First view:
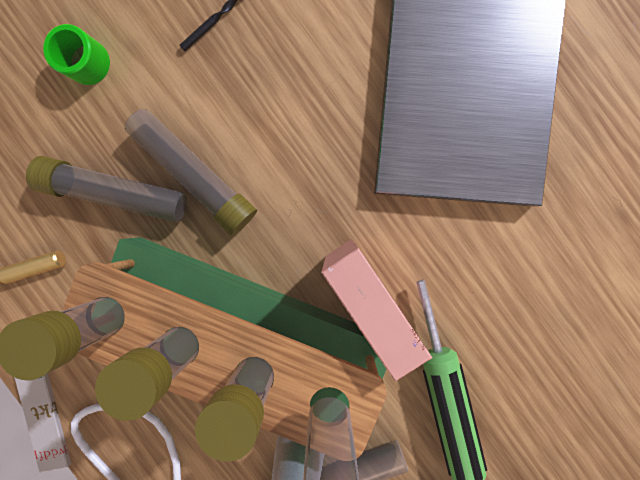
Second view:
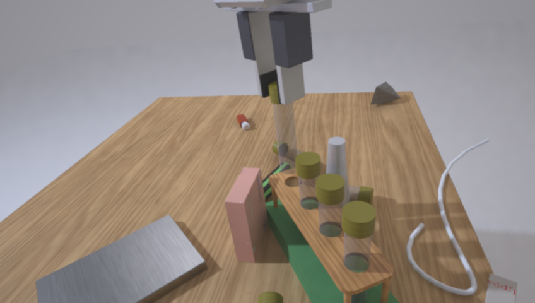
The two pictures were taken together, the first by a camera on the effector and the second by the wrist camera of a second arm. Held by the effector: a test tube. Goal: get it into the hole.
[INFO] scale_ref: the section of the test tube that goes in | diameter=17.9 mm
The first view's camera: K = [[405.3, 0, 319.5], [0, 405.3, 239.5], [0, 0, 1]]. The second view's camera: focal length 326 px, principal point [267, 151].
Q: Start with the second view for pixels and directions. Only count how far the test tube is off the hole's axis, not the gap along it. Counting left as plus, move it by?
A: -3 mm

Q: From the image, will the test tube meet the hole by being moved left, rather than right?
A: No

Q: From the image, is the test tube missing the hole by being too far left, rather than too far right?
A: Yes

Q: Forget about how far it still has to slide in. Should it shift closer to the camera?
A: No
